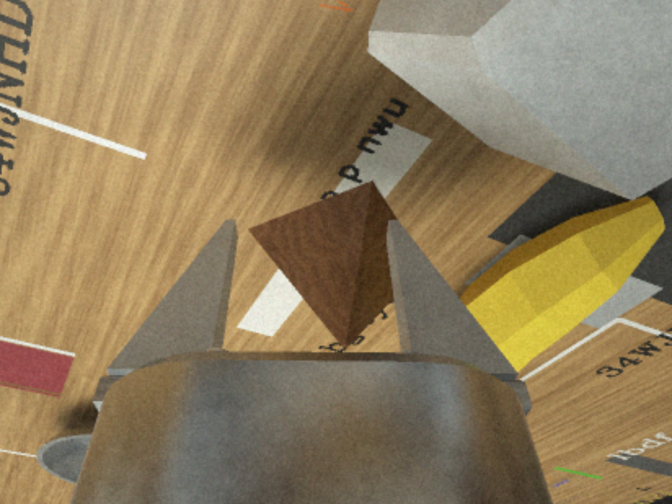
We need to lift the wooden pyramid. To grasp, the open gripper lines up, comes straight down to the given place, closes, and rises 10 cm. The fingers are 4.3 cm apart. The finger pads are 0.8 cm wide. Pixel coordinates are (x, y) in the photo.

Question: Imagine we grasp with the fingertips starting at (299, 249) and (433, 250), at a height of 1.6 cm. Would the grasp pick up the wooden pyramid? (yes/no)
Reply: no
